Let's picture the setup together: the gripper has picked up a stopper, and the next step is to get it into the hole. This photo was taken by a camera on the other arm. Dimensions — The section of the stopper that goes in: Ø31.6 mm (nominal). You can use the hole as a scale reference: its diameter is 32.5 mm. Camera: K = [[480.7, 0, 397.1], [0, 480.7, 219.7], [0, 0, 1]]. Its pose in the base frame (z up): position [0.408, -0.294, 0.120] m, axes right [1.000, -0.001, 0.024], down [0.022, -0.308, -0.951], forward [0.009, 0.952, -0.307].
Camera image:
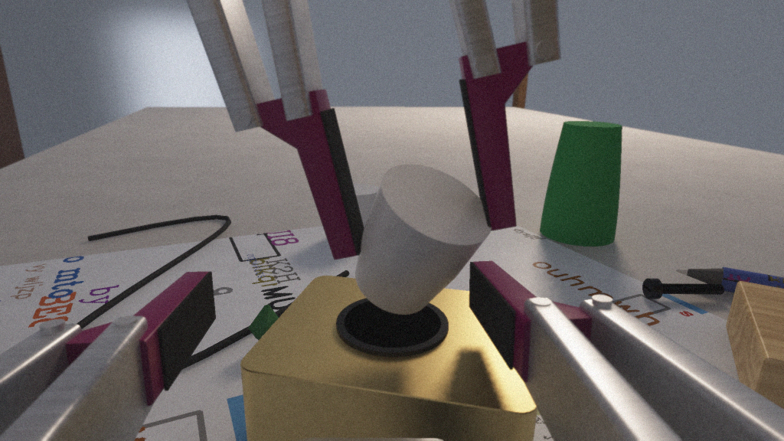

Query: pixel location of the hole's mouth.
(392, 320)
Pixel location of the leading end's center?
(393, 281)
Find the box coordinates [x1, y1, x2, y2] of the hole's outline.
[344, 298, 440, 347]
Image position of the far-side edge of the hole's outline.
(393, 298)
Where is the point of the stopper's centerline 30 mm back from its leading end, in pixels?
(430, 214)
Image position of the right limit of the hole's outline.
(440, 321)
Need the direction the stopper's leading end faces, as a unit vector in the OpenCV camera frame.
[-0.37, 0.72, 0.59]
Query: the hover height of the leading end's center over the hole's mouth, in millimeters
15.2 mm
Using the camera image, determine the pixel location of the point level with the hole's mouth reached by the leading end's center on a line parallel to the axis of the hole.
(392, 323)
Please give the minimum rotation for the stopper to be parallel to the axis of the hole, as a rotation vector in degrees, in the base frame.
[-20, -21, 0]
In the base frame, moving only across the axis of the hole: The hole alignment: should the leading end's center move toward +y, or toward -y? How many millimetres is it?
+y, 2.2 mm
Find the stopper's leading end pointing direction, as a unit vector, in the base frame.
[-0.34, 0.34, -0.88]
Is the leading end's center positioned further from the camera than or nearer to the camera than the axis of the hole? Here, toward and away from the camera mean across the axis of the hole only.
nearer
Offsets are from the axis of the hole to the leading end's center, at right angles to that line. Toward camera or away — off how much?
2.2 mm toward the camera.
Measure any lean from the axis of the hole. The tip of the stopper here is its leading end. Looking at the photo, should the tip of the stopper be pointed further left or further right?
It should be pointed further right.
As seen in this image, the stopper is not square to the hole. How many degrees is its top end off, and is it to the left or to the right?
20 degrees, to the right
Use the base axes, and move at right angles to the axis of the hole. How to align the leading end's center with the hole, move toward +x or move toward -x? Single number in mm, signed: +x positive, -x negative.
0.2
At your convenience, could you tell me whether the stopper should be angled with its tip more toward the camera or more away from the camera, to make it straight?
Toward
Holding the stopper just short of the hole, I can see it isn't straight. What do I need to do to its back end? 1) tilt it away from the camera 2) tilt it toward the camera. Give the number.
1
